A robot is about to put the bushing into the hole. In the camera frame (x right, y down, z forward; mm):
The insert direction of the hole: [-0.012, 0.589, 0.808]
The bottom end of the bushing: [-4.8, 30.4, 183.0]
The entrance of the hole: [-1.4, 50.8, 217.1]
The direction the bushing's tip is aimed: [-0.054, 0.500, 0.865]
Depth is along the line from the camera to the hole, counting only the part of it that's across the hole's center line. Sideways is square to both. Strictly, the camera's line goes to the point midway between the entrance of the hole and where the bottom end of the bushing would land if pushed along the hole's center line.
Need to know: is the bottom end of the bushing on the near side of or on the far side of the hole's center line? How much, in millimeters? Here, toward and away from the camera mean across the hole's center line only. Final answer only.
Near side, 3.6 mm

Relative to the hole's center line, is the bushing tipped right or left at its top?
Right

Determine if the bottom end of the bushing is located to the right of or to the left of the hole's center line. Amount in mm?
Left, 4.0 mm

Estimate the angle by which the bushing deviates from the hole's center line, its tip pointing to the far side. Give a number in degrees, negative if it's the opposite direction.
6
